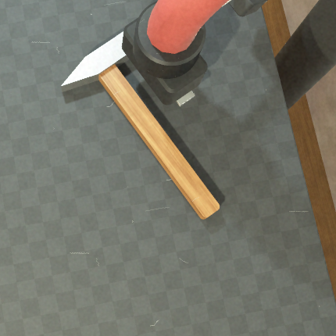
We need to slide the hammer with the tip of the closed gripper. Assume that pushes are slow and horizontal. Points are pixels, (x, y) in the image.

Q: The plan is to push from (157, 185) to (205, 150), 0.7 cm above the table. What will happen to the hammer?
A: It slides, and turns counterclockwise by about 20° (seen from above).

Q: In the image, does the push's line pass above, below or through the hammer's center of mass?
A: Below it

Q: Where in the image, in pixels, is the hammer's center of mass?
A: (109, 70)
